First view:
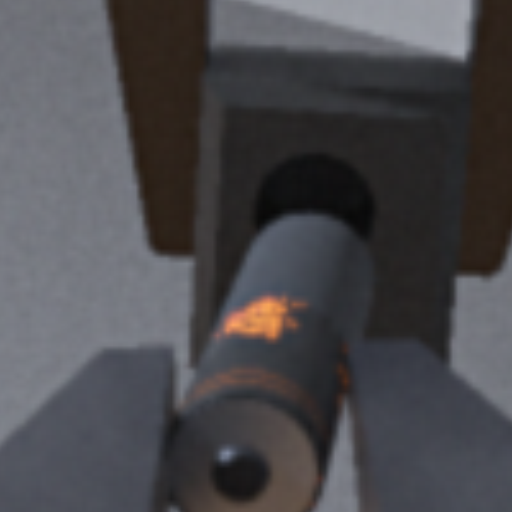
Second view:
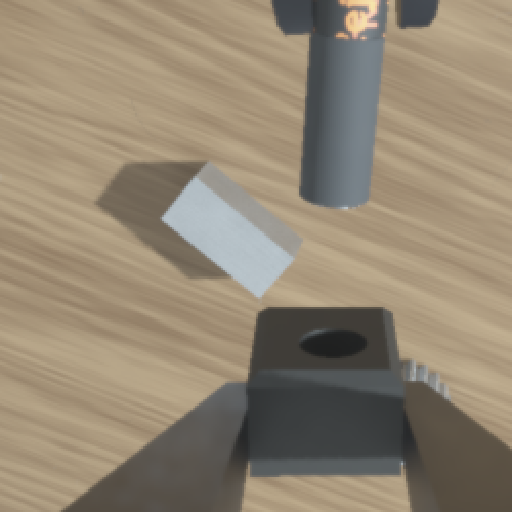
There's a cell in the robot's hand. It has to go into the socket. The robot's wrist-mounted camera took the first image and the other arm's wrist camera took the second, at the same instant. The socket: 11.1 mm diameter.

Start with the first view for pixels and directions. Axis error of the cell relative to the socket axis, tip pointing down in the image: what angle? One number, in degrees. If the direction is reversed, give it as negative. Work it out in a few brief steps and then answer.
Tip at [310, 275]
30 mm back along its center line: [267, 397]
If it were straight, that would be at [303, 400]
The difference has a component of 2.0 px up in the image
At about 13.86 px/mm, that's 2.0 / 13.86 = 0.1 mm
Its rear end leans asin(0.1 / 30) = 0° that way
Answer: 0

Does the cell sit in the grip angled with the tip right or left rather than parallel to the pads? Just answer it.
Right

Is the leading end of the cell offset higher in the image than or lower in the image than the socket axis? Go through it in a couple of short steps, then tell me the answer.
Tip at [310, 275], socket at [314, 213]
Gap along the axis ≈ 24.7 mm
Pushed straight in, it lands at [314, 197]
Its miss has a component of 15.3 px up in the image
Scale that way ≈ 10.74 px/mm
Offset = 15.3 / 10.74 = 1.4 mm
Answer: Higher

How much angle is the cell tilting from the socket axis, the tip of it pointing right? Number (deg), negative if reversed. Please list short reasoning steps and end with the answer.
Tip at [310, 275]
30 mm back along its center line: [267, 397]
If it were straight, that would be at [303, 400]
The difference has a component of 35.5 px left
At about 14.67 px/mm, that's 35.5 / 14.67 = 2.4 mm
Its rear end leans asin(2.4 / 30) = 5° that way, so its tip points right
Answer: 5
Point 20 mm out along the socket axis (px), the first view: [310, 276]
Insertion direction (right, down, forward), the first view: [0.04, -0.28, 0.96]
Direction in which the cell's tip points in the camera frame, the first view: [0.12, -0.27, 0.96]
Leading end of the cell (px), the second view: [333, 198]
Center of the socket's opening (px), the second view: [333, 342]
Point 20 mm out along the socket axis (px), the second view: [333, 225]
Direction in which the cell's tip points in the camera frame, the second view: [-0.08, 0.90, 0.42]
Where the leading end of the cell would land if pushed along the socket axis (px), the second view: [333, 346]
